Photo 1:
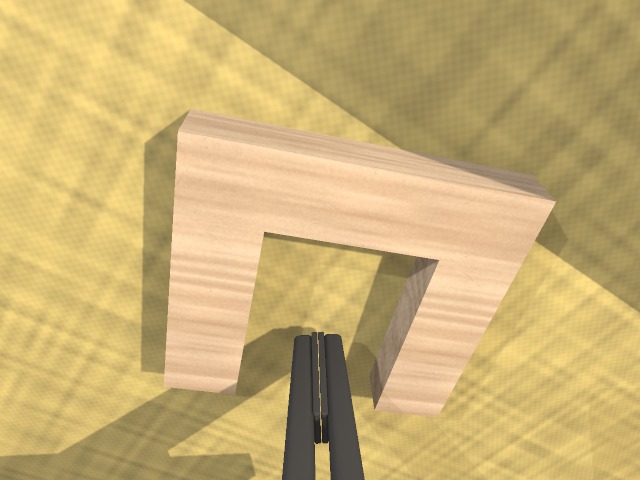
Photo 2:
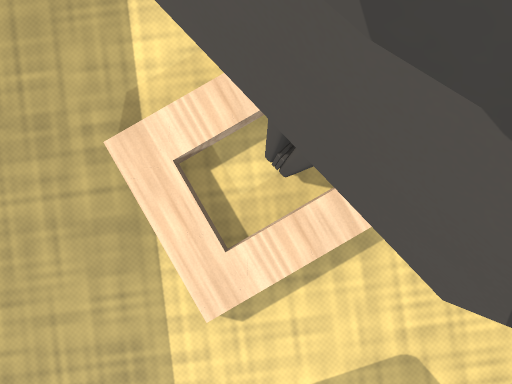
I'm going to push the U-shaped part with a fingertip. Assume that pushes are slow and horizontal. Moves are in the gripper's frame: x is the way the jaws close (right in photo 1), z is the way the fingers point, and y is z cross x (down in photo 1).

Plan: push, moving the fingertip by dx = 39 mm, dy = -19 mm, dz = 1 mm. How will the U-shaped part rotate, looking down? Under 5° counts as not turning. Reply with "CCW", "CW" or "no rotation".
CCW

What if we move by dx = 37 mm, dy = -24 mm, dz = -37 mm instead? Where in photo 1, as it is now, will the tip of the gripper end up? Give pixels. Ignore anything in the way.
(490, 398)
